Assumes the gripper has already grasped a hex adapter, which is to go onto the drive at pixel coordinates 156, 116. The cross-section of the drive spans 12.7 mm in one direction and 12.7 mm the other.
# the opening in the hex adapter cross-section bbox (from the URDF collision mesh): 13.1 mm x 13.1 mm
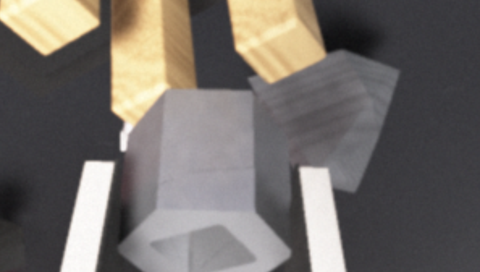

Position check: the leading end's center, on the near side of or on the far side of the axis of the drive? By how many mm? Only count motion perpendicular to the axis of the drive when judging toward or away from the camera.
near side, 7.6 mm
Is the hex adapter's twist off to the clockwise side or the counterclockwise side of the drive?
clockwise
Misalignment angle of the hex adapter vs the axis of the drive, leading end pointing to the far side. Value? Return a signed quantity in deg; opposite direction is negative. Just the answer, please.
2
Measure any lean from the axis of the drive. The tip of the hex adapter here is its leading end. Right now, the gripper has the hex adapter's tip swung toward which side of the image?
Right
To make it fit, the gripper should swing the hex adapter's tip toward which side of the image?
Left
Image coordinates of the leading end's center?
(207, 135)
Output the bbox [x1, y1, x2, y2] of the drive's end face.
[117, 91, 194, 139]
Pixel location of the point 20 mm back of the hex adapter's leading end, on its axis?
(204, 233)
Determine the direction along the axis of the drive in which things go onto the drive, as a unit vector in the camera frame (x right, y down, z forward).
[-0.09, -0.77, 0.63]
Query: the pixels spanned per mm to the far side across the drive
3.2
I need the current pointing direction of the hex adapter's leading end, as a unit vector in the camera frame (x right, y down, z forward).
[0.02, -0.76, 0.65]
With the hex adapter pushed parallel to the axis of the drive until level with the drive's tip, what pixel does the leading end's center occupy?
(202, 87)
